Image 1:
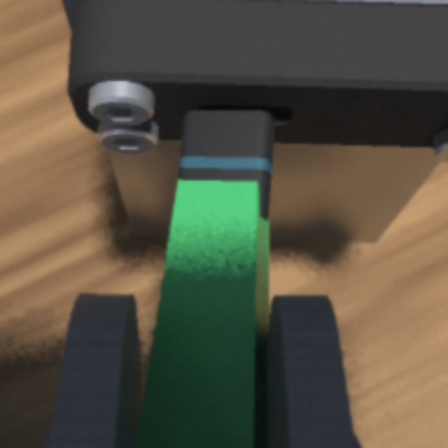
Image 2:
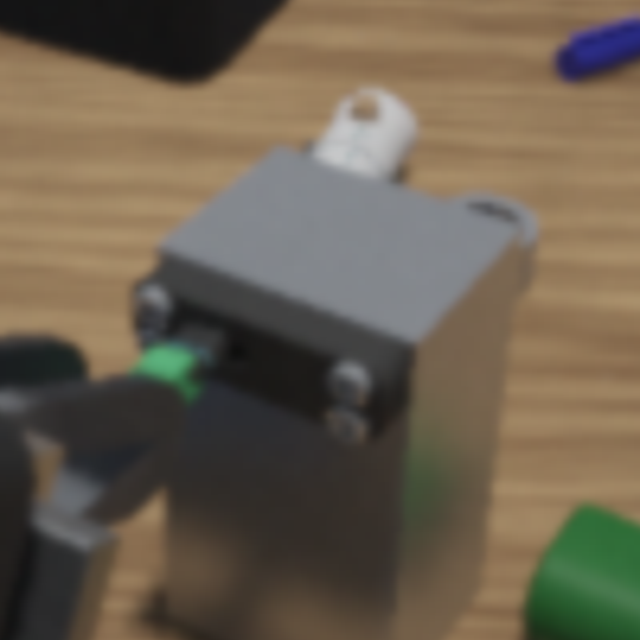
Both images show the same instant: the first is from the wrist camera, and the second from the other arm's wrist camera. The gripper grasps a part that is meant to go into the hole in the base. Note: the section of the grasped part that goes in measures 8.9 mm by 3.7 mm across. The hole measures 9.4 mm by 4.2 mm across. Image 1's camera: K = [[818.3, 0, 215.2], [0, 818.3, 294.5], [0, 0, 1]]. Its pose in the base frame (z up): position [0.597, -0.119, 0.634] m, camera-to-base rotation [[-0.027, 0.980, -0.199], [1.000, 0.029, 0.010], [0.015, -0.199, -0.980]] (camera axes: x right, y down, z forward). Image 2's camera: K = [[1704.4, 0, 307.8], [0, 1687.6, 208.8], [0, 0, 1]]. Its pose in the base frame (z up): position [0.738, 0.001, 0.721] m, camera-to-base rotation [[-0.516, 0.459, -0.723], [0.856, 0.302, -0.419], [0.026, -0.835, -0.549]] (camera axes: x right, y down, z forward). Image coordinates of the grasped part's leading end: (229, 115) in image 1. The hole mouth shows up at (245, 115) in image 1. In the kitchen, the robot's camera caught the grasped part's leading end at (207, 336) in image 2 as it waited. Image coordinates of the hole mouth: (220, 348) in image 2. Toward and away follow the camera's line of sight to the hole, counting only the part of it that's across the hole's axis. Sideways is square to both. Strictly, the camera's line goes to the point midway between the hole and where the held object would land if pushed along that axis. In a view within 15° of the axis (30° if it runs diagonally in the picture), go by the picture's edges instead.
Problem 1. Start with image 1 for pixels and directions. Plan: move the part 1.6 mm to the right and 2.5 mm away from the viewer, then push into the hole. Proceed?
No. Tilt the part's rear end 3° to the right and 9° toward the viewer, pivoting on its tip. Turn it 16° clockwise, as seen from its rear end. Then make that move, and slide it straight in.
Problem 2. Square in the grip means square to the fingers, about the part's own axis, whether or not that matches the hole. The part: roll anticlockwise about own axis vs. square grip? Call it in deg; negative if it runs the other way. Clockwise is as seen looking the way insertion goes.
16
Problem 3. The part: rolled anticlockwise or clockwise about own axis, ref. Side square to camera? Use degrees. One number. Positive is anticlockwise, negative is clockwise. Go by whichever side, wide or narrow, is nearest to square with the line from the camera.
15
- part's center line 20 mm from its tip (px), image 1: (214, 317)
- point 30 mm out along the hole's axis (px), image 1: (239, 410)
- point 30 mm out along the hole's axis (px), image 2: (105, 455)
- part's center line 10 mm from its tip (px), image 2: (168, 376)
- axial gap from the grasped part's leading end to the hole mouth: 1.2 mm
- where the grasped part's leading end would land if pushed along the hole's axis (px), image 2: (211, 332)
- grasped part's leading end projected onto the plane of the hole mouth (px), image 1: (230, 104)
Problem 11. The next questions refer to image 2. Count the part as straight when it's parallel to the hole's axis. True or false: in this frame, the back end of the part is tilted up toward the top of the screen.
False
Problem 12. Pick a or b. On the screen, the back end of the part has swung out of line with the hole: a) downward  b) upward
a
